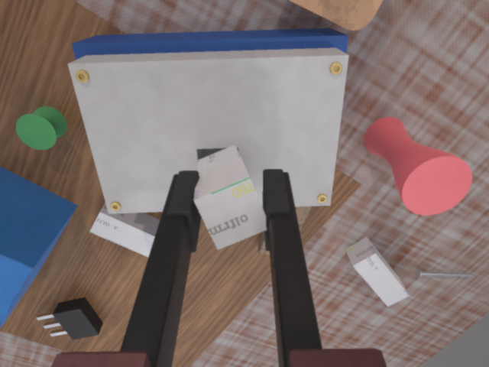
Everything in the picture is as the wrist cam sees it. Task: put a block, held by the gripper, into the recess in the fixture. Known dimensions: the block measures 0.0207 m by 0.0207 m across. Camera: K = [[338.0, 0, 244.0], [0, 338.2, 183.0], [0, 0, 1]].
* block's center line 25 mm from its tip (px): (227, 183)
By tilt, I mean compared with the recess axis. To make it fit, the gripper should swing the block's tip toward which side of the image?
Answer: Right
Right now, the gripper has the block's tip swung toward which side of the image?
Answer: Left
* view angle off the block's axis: 15°
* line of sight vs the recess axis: 27°
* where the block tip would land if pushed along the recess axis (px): (224, 166)
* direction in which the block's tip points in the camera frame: [-0.10, -0.29, 0.95]
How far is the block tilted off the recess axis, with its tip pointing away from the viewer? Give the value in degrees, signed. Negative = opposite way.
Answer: 13
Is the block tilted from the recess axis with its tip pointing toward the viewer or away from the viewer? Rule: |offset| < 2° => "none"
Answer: away
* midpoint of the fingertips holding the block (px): (231, 189)
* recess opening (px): (218, 167)
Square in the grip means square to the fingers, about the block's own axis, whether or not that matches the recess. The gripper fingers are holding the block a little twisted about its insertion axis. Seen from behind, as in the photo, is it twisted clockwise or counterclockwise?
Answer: Counterclockwise
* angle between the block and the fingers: 19°
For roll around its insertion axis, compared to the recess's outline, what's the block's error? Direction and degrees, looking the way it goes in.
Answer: Counterclockwise 20°
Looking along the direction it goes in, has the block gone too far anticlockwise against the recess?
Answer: Yes
